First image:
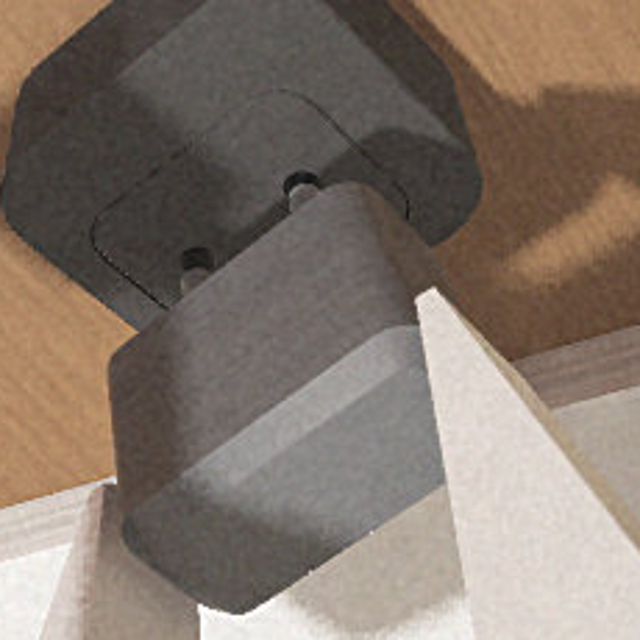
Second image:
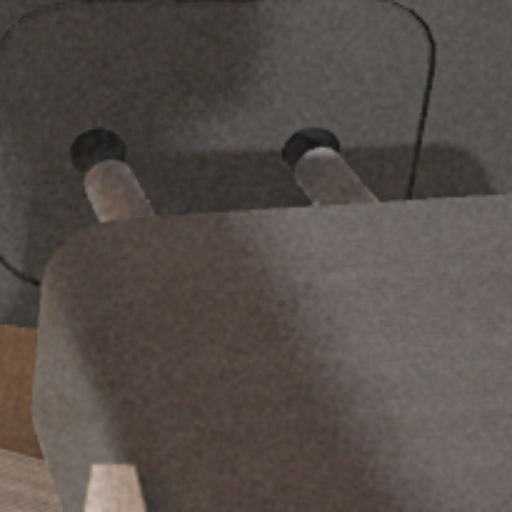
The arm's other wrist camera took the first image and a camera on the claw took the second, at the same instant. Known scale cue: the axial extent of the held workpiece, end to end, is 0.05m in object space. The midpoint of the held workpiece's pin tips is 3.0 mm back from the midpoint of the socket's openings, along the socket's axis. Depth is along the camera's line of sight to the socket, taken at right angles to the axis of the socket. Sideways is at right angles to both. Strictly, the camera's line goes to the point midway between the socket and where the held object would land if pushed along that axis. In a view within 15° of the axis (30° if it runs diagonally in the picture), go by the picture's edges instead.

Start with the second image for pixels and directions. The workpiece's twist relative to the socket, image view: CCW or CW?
CW
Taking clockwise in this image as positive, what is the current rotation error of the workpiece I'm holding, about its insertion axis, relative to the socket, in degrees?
+2.0°
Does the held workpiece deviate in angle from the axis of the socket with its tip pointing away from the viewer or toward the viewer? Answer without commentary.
Toward
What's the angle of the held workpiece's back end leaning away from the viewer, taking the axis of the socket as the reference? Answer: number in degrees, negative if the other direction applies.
3.5
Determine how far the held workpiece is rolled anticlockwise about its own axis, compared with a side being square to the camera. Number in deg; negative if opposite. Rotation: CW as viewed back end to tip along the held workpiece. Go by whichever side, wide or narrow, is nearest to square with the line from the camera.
-33.8
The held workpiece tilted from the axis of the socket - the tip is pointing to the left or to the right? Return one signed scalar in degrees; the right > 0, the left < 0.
-7.3
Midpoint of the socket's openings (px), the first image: (248, 224)
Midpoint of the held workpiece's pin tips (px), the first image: (249, 238)
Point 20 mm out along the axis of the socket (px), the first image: (254, 322)
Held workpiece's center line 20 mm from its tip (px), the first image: (273, 326)
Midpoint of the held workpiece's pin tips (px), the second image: (212, 171)
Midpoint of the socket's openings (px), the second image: (204, 152)
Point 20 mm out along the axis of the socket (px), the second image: (267, 305)
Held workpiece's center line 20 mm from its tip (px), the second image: (317, 332)
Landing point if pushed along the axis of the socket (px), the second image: (203, 151)
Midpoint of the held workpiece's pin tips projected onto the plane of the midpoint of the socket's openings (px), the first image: (248, 224)
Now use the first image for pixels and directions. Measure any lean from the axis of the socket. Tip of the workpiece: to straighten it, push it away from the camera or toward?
Toward
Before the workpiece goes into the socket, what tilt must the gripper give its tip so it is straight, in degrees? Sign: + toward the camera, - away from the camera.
+4.8°
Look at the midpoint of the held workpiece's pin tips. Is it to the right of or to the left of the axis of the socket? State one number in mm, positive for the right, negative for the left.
0.0
